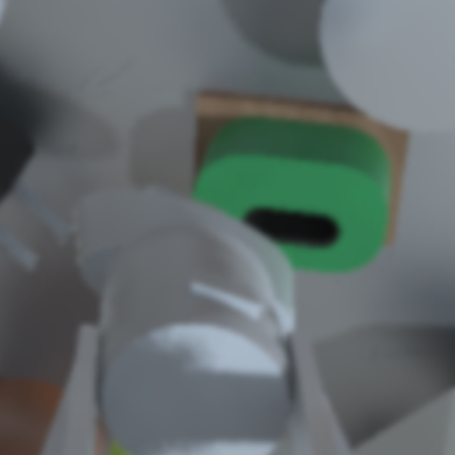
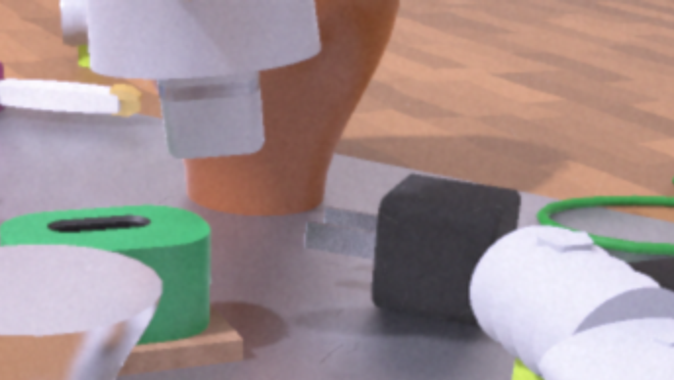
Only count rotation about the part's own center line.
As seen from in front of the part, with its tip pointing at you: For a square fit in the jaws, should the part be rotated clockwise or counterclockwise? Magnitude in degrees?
Clockwise, 17.9 deg
